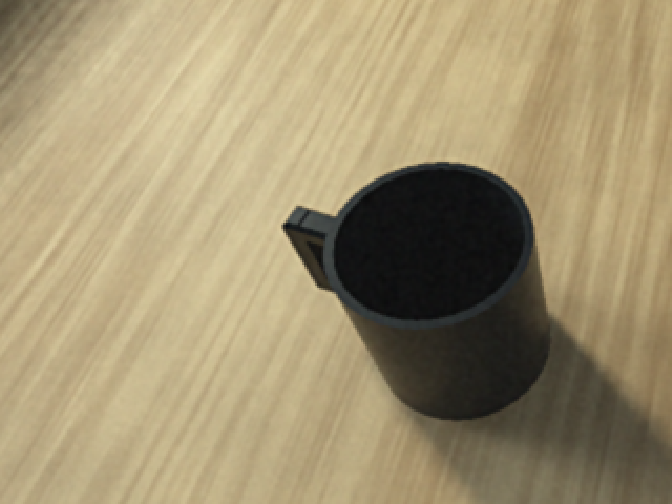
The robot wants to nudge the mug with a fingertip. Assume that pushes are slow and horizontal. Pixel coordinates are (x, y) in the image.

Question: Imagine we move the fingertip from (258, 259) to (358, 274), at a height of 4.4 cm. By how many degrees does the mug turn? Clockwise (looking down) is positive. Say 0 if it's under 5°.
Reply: 0
